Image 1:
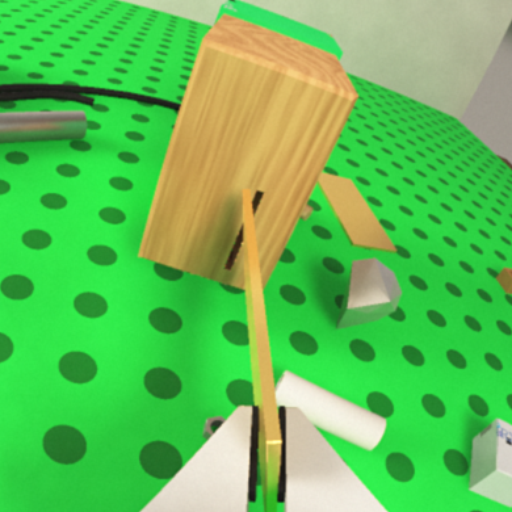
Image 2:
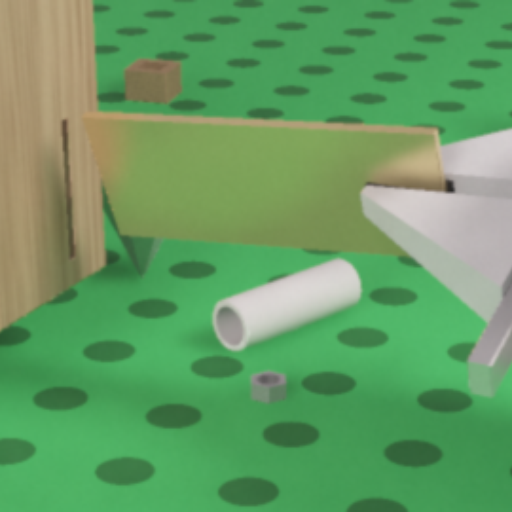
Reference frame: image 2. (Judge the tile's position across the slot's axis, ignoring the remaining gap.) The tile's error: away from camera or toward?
Toward the camera.
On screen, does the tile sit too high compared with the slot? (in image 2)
Yes
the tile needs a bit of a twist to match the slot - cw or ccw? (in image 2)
cw
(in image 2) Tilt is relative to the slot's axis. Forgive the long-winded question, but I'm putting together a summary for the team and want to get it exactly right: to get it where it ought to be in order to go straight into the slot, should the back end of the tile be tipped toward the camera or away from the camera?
Toward
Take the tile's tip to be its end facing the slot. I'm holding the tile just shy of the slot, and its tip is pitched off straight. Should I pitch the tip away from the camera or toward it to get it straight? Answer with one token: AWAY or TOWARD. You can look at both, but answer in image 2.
AWAY
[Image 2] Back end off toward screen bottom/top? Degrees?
Toward screen top, 6°
